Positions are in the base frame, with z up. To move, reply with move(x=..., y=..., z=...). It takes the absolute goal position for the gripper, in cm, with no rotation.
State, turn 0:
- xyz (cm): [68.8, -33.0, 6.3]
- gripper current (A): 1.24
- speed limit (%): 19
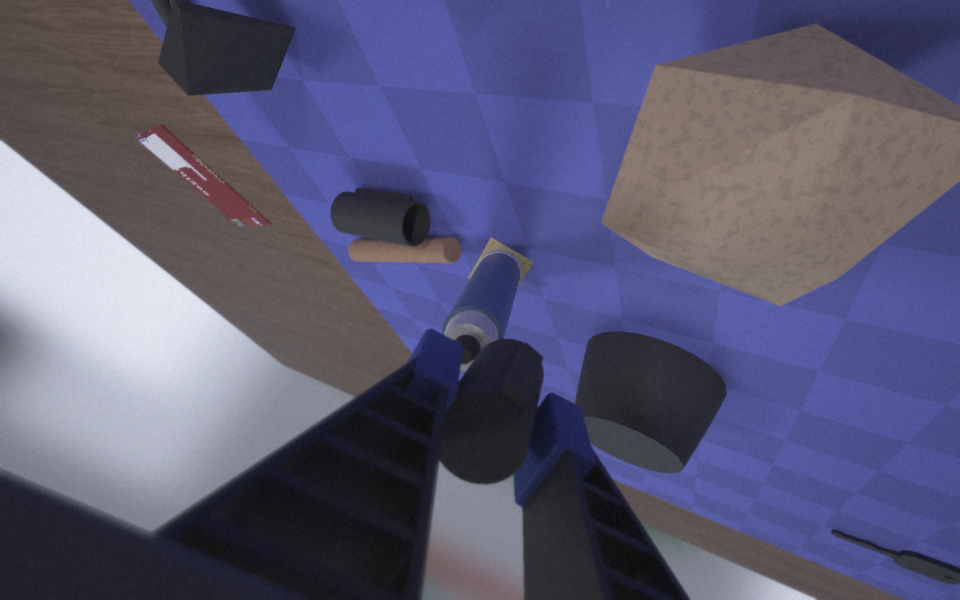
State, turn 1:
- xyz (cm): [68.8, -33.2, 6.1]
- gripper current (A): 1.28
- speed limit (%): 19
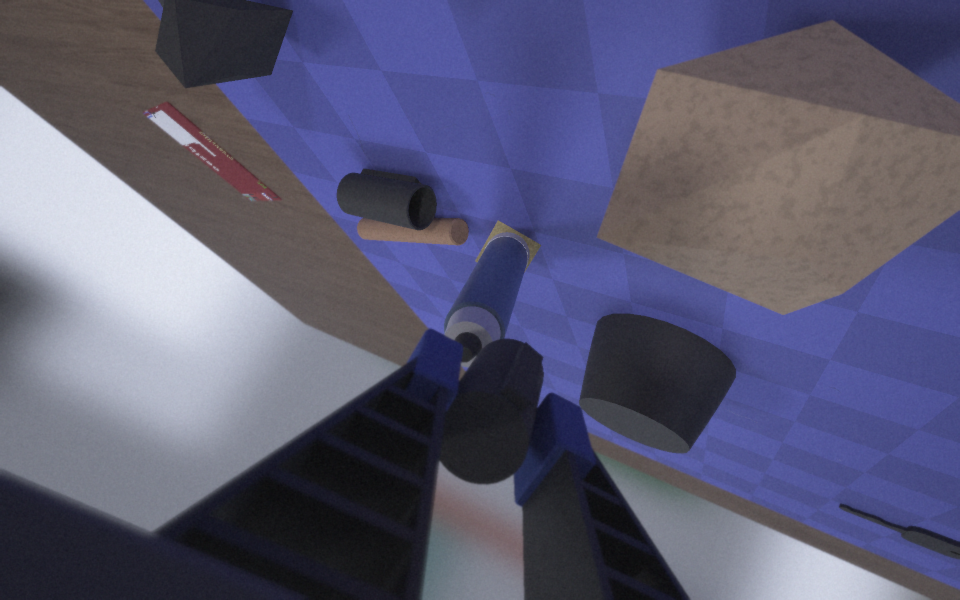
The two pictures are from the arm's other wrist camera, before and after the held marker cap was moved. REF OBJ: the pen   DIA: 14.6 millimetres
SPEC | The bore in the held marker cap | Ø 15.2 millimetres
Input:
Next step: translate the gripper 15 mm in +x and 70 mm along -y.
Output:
move(x=70.3, y=-40.2, z=6.1)
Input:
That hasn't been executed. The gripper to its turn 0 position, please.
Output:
move(x=68.8, y=-33.0, z=6.3)
